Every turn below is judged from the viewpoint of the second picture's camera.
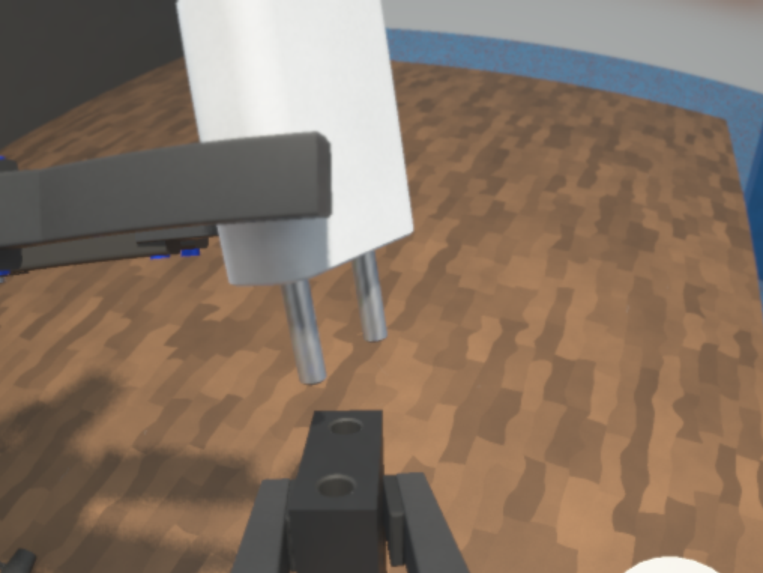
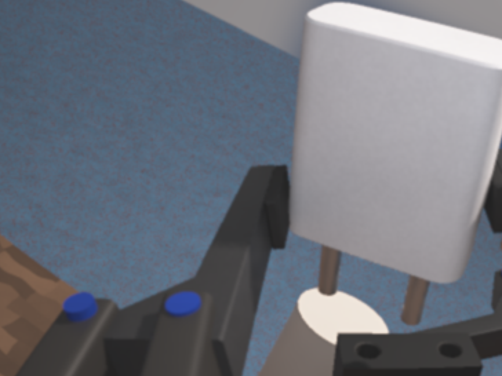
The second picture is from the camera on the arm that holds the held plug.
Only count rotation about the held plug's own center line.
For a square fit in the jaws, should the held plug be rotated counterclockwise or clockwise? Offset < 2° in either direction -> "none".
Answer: Counterclockwise
